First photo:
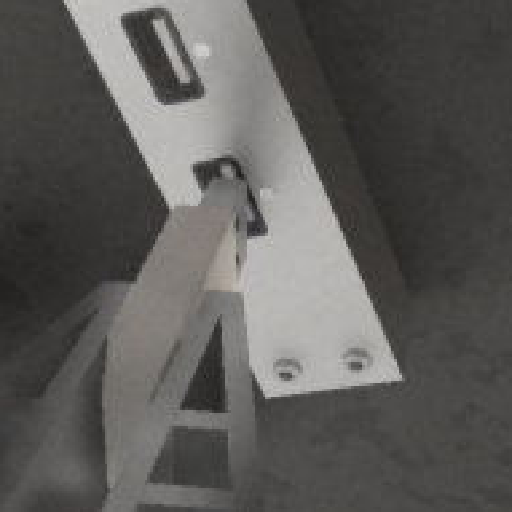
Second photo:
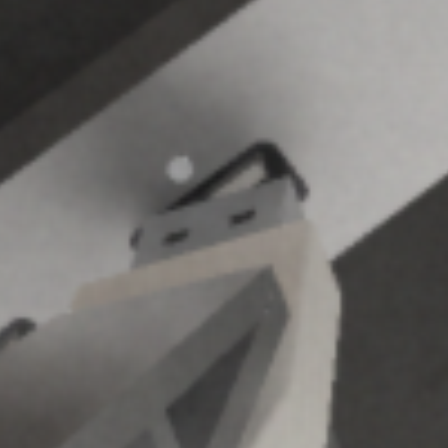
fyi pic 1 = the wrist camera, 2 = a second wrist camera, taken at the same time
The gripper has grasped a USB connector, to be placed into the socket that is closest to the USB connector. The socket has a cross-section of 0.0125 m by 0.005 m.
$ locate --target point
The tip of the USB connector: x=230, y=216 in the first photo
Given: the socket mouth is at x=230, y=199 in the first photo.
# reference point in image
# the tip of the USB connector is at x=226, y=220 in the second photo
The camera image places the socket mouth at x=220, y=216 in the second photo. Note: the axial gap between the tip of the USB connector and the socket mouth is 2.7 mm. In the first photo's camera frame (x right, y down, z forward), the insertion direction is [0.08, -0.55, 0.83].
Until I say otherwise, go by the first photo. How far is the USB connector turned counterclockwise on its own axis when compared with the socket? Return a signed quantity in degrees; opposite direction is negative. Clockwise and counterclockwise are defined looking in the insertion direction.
-17

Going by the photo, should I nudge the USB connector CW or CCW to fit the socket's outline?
Nudge it 17° CCW.

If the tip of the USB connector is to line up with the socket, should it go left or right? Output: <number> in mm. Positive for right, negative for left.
-0.6

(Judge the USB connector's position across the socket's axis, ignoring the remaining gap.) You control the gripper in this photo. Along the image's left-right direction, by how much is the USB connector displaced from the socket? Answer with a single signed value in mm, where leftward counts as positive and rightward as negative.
-0.6 mm

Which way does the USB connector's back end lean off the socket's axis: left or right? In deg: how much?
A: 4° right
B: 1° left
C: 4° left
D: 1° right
C

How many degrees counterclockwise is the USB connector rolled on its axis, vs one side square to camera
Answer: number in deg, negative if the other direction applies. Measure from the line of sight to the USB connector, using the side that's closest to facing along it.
21

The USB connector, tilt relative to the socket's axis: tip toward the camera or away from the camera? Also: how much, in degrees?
9° away

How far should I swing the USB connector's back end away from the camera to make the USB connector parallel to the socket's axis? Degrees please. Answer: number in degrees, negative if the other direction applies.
9
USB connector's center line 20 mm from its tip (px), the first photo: x=189, y=308
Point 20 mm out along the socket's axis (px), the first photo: x=197, y=311
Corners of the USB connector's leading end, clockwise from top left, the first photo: x=212, y=175, x=246, y=178, x=247, y=257, x=214, y=253
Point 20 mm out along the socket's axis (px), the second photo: x=235, y=314
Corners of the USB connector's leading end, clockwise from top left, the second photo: x=144, y=217, x=290, y=174, x=308, y=224, x=163, y=267
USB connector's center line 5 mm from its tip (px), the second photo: x=219, y=249
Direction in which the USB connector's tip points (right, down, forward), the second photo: [-0.06, -0.27, 0.96]
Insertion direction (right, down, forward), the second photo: [-0.22, -0.19, 0.96]
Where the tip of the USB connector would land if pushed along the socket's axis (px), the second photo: x=224, y=209
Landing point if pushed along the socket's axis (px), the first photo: x=234, y=202

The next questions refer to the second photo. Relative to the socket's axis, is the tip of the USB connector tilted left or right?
Right
